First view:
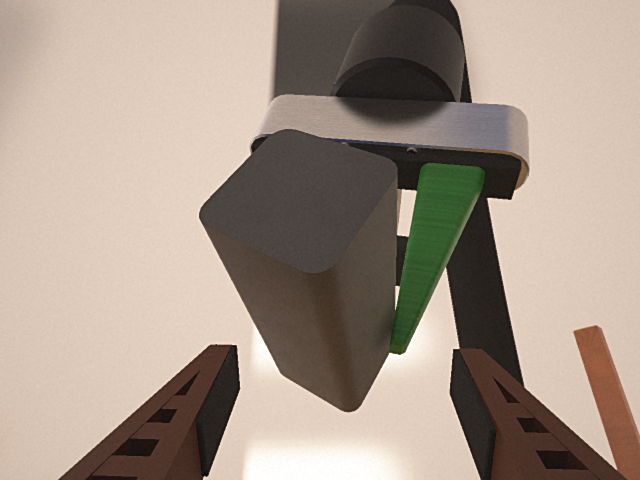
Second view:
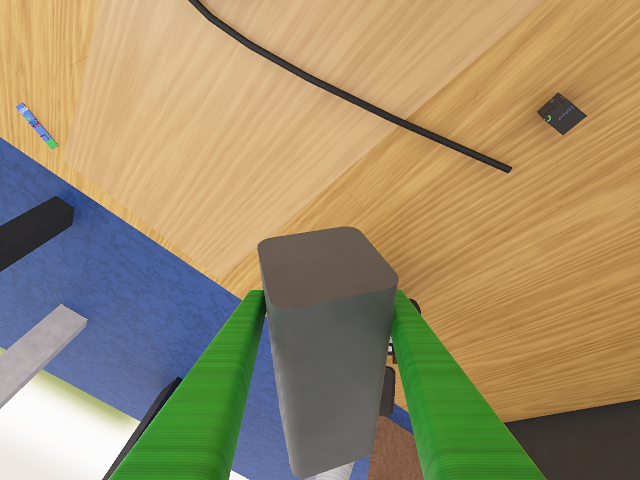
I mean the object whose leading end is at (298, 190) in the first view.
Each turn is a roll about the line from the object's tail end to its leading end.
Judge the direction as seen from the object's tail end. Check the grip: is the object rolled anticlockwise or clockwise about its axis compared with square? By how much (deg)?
anticlockwise, 17 deg
